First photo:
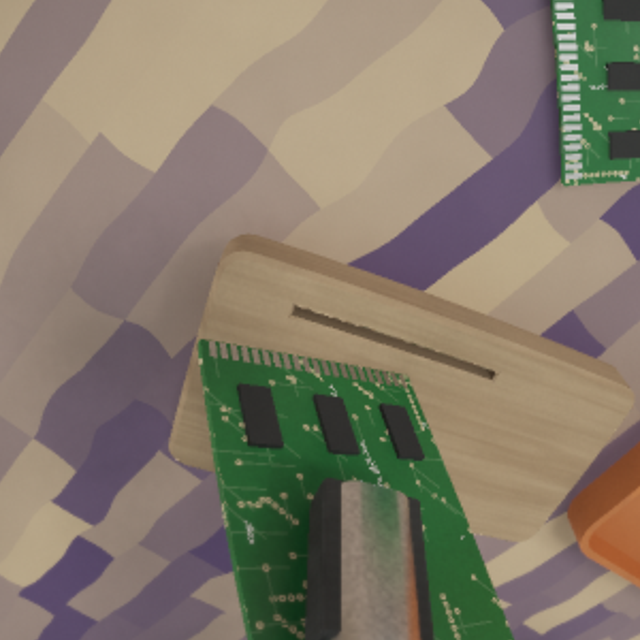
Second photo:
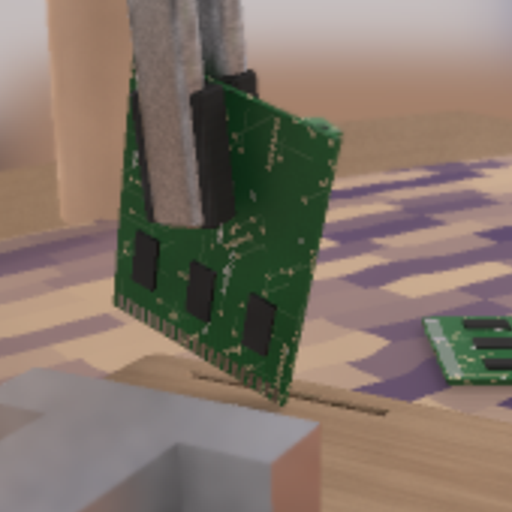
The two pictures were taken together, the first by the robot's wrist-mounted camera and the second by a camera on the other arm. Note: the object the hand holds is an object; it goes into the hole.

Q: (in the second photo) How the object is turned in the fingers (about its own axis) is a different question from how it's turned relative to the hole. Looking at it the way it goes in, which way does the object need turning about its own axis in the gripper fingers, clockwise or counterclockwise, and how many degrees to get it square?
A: 6° counterclockwise
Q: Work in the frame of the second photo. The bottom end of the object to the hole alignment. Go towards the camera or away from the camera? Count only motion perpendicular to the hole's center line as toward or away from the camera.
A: towards
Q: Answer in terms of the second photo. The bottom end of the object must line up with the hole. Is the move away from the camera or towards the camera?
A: towards
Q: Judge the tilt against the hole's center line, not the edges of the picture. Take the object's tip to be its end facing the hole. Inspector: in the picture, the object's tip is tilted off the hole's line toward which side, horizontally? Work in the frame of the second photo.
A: Left
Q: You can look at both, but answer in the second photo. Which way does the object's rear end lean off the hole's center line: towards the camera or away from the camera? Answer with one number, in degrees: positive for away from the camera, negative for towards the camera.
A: -19
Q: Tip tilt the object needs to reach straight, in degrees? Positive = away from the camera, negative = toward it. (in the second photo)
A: -19°
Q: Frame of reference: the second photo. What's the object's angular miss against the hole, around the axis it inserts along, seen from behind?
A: 5 degrees clockwise
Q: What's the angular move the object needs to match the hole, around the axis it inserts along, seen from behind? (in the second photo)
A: 5 degrees counterclockwise
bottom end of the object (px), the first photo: (311, 360)
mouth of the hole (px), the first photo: (399, 345)
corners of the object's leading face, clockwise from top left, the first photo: (201, 338), (406, 374), (401, 379), (198, 344)
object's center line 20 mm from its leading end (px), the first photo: (337, 448)
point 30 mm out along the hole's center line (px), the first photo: (422, 441)
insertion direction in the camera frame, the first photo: [-0.07, -0.59, 0.81]
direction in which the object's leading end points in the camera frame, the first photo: [-0.27, -0.78, 0.57]
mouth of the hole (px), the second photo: (282, 392)
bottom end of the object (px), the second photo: (196, 352)
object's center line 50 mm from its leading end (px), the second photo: (226, 132)
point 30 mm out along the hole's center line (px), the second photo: (280, 245)
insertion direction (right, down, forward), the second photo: [0.01, 0.87, 0.50]
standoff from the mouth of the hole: 7 mm
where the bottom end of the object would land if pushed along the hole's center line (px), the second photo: (198, 385)
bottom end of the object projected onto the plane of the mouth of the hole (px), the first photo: (311, 341)
